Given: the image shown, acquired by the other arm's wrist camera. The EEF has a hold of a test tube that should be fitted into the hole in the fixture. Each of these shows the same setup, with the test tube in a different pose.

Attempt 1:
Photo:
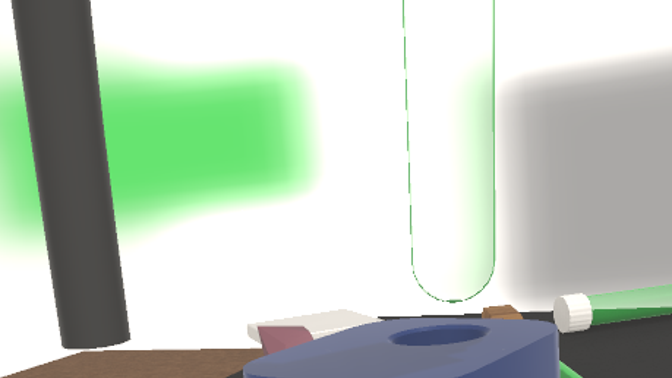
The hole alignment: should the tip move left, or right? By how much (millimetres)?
Left, 3.4 mm

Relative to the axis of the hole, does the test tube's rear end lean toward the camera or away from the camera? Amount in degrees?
Toward, 4.2°

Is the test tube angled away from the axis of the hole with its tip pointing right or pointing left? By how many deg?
Left, 3.0°

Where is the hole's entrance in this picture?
(438, 334)

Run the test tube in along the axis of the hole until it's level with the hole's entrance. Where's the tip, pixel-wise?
(456, 337)

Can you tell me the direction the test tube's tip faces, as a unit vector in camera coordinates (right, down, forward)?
[0.07, 0.95, 0.29]

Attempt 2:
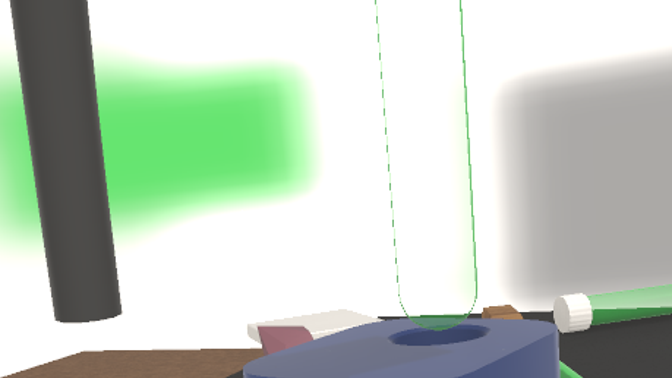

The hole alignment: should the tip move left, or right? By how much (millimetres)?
Left, 0.4 mm

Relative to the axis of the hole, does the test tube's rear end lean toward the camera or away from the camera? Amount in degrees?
Toward, 0.1°

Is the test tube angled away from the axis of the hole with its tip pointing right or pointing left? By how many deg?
Left, 0.6°

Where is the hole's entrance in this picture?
(438, 334)

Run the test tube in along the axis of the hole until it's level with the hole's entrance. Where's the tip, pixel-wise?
(440, 334)

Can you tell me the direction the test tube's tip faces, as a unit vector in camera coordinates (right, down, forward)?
[0.10, 0.97, 0.22]

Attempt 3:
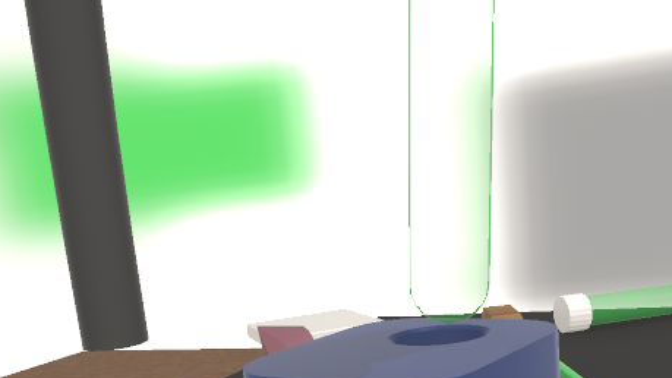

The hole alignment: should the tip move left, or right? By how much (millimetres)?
Left, 2.1 mm

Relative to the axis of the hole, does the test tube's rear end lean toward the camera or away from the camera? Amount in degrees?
Away, 3.1°

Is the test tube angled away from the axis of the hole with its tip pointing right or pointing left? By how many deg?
Left, 4.8°

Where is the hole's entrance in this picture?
(438, 334)

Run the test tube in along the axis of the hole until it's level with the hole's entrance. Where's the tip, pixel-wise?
(449, 334)

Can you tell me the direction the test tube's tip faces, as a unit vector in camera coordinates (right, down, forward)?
[0.02, 0.98, 0.18]

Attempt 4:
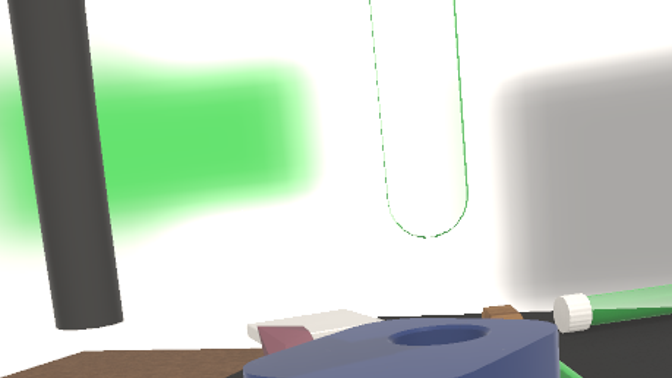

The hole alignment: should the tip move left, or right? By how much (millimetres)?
0.0 mm

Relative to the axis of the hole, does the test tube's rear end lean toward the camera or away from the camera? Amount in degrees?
0.0°

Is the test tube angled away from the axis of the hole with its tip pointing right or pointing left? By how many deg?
0.0°

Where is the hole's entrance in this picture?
(438, 334)

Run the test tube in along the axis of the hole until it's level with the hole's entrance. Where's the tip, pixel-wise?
(438, 334)

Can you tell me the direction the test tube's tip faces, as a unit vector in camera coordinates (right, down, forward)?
[0.11, 0.97, 0.22]

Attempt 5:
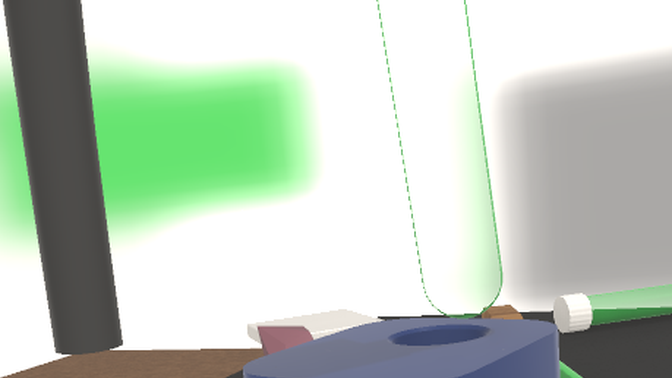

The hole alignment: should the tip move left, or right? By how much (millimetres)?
Left, 5.9 mm

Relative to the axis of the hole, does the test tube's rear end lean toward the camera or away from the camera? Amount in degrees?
Toward, 2.9°

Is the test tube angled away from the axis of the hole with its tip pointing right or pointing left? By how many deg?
Right, 4.2°

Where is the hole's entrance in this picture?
(438, 334)

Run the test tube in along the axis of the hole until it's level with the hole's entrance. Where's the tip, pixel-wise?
(468, 331)

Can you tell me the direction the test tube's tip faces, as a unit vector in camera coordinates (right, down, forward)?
[0.19, 0.95, 0.25]
